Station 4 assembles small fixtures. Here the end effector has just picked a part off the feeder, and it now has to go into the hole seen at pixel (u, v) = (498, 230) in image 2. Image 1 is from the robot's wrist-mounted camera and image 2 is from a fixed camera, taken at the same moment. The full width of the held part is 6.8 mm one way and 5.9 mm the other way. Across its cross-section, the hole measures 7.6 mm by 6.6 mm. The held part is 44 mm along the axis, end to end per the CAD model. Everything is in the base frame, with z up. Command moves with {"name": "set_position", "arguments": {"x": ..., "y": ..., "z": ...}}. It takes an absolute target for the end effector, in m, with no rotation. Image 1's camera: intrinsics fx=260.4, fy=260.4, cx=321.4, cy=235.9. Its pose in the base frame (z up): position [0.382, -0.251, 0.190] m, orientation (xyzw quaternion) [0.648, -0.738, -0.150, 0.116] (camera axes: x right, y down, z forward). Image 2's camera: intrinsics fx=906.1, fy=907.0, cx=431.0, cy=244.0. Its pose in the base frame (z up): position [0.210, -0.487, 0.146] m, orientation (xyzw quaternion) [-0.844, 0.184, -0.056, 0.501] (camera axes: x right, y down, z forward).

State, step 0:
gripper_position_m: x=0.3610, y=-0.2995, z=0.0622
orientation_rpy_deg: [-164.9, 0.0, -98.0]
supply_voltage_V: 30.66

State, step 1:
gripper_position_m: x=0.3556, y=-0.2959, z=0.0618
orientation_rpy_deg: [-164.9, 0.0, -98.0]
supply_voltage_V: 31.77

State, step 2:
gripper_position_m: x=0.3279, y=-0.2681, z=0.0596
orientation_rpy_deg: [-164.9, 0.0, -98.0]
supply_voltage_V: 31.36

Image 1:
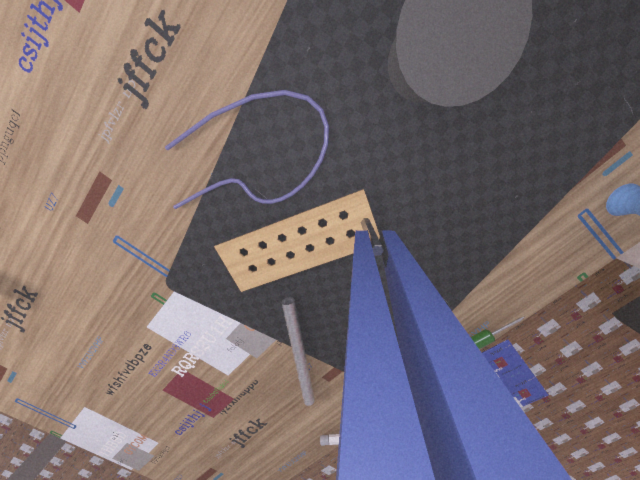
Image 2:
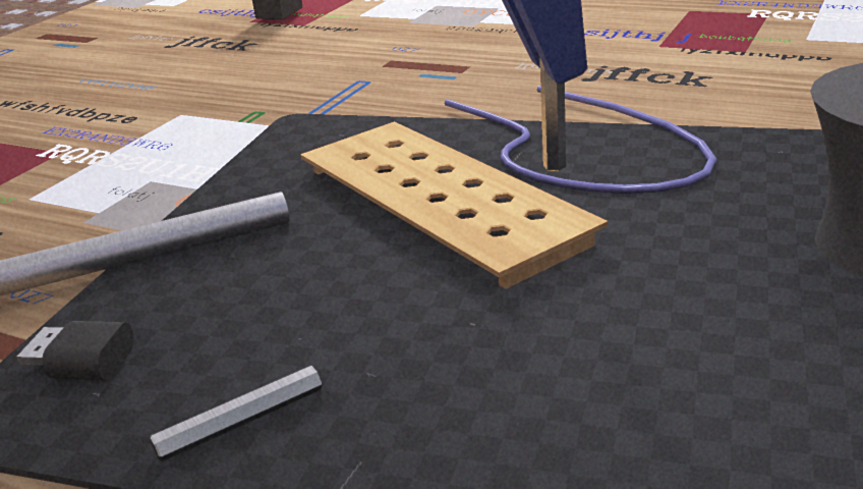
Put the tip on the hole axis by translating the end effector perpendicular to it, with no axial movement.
{"name": "set_position", "arguments": {"x": 0.3125, "y": -0.2588, "z": 0.0596}}
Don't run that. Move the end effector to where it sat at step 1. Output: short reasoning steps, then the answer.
Now at x=0.3279, y=-0.2681, z=0.0596
Move by x=0.0277, y=-0.0278, z=0.0022
x: 0.3279 + 0.0277 = 0.3556
y: -0.2681 - 0.0278 = -0.2959
z: 0.0596 + 0.0022 = 0.0618
Answer: {"name": "set_position", "arguments": {"x": 0.3556, "y": -0.2959, "z": 0.0618}}
